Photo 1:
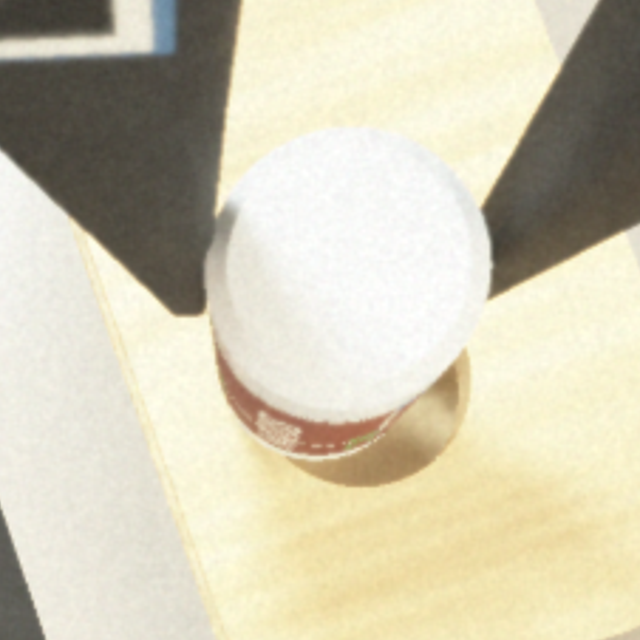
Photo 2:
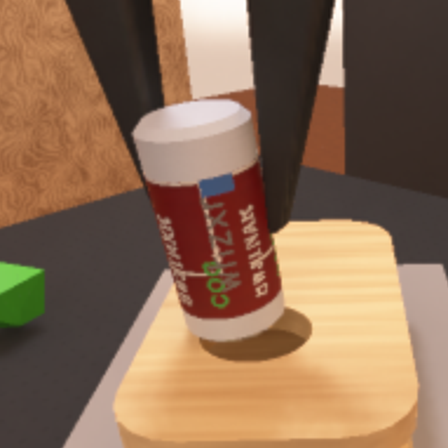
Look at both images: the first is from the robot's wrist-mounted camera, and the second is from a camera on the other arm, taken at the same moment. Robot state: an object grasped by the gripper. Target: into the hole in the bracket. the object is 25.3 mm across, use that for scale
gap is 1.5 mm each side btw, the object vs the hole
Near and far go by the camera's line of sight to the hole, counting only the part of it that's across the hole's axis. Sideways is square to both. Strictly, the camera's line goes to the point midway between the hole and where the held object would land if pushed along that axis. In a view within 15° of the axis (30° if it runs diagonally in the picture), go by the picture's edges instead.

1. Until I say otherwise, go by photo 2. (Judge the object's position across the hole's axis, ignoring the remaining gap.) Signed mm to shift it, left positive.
-4.4 mm
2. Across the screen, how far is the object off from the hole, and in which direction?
4.4 mm to the left
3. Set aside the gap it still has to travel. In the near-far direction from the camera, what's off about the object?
It's too far from the camera.
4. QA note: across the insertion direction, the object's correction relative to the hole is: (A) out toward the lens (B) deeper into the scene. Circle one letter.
A
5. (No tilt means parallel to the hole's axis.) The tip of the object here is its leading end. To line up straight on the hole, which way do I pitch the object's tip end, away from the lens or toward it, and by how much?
Toward the lens, 3°
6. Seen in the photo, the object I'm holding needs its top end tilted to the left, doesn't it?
No
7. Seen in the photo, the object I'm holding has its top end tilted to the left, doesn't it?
Yes
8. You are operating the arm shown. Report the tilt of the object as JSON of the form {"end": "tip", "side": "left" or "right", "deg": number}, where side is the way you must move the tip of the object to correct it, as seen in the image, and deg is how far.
{"end": "tip", "side": "left", "deg": 6}
